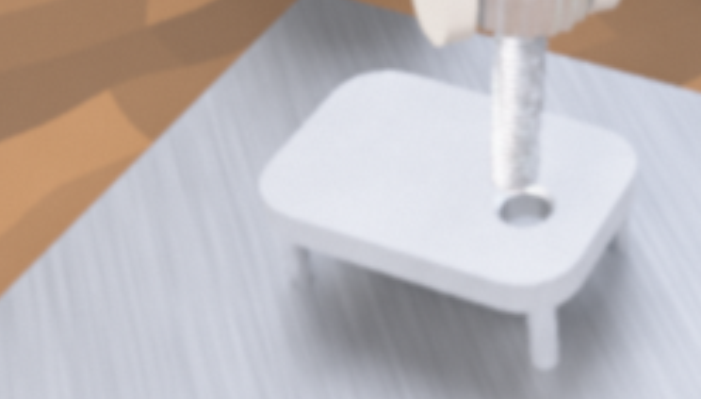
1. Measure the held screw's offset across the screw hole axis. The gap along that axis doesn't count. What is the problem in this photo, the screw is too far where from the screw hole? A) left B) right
A
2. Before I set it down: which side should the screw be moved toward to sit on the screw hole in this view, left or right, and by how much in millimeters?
Right, 1 millimeter
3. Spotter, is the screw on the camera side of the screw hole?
Yes
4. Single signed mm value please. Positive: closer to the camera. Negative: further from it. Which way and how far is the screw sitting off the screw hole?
15
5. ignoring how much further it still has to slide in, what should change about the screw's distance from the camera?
make it farther
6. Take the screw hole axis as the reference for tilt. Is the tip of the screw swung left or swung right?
It's swung left.
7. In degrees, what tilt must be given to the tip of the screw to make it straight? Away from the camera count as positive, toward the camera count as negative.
+3°
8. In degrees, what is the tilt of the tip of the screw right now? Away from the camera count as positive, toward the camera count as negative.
-3°
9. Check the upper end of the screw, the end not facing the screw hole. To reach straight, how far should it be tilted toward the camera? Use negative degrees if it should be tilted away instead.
3°
